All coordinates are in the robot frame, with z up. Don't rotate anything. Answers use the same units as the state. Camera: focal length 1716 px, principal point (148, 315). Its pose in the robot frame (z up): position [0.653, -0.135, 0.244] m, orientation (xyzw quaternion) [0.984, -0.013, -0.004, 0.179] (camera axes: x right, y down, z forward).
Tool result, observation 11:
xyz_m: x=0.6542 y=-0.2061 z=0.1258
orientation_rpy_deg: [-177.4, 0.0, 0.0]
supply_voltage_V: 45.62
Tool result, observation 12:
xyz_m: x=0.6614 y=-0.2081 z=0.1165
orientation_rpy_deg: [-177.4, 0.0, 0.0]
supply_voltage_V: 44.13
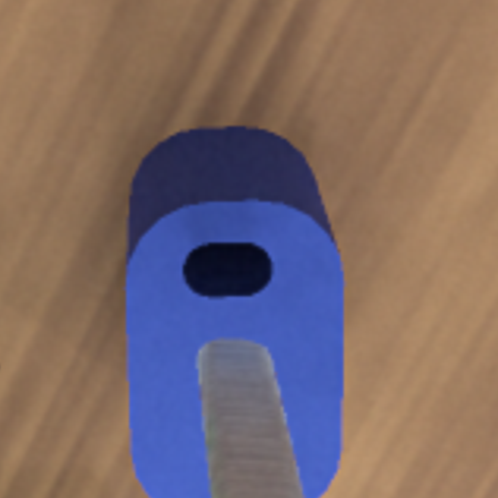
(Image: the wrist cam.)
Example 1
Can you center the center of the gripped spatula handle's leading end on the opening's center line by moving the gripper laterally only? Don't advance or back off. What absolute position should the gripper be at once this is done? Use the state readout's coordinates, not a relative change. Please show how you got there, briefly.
Now at x=0.6614 y=-0.2081 z=0.1165
Move by x=0.0000 y=0.0063 z=0.0000
x: 0.6614 + 0.0000 = 0.6614
y: -0.2081 + 0.0063 = -0.2018
z: 0.1165 + 0.0000 = 0.1165
So: x=0.6614 y=-0.2018 z=0.1165
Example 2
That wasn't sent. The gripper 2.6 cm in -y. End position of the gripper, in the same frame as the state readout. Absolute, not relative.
x=0.6614 y=-0.2341 z=0.1165
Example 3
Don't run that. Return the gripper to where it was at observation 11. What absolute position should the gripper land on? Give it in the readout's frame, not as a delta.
x=0.6542 y=-0.2061 z=0.1258
